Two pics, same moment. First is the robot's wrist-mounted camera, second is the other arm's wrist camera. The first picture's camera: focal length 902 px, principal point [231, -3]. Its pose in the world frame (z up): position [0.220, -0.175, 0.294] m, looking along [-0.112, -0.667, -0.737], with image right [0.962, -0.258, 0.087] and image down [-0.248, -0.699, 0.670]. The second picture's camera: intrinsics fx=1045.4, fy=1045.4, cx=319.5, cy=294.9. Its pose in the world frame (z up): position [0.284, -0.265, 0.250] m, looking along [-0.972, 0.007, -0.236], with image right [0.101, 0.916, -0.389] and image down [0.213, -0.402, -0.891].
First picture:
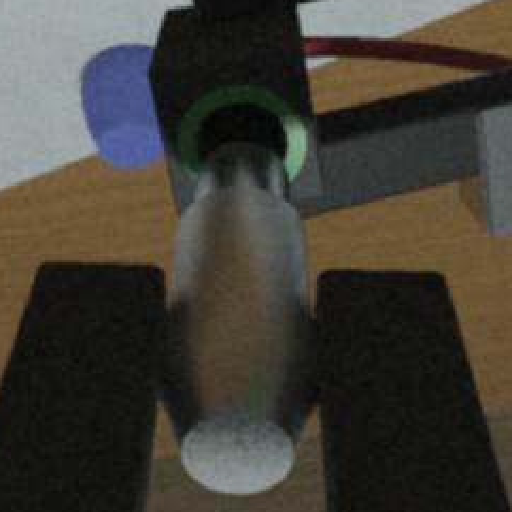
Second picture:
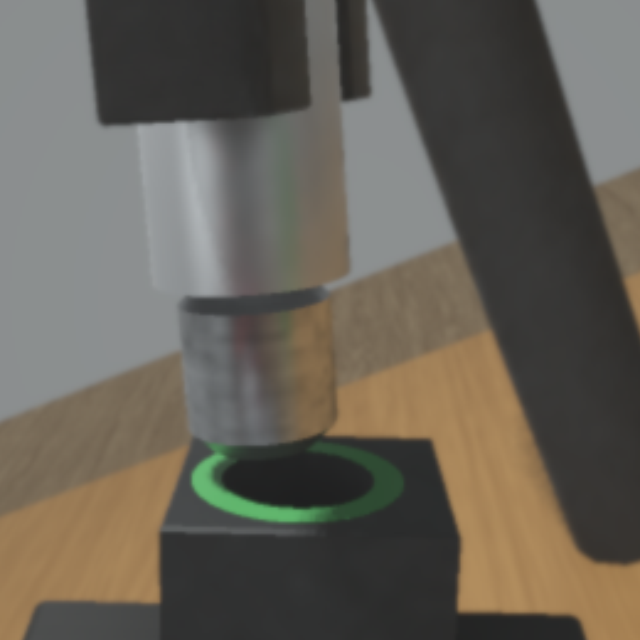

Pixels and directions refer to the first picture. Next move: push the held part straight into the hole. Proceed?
No. Tilt the held part's back end 5° toward the camera, pivoting on its tip. Shift the held part 3 mm toward the camera. Then push it straight in.
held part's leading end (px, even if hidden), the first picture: [243, 173]
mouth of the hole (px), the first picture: [241, 144]
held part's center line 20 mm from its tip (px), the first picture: [241, 275]
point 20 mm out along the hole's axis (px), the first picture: [238, 225]
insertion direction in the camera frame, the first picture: [0.03, -0.32, 0.95]
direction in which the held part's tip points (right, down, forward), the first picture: [0.02, -0.40, 0.91]
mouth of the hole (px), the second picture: [298, 478]
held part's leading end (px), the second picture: [265, 441]
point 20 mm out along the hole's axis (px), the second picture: [304, 241]
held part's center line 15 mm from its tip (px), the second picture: [251, 263]
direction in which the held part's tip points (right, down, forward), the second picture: [0.06, 0.98, 0.20]
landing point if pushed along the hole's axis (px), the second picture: [264, 476]
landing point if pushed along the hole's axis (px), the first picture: [243, 162]

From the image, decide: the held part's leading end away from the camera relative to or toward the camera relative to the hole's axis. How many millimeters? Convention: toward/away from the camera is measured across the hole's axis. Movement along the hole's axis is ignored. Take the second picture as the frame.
0 mm

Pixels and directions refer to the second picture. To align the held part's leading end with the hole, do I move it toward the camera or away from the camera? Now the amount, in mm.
0 mm

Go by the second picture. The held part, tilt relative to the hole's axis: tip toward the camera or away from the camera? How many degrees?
toward, 1°
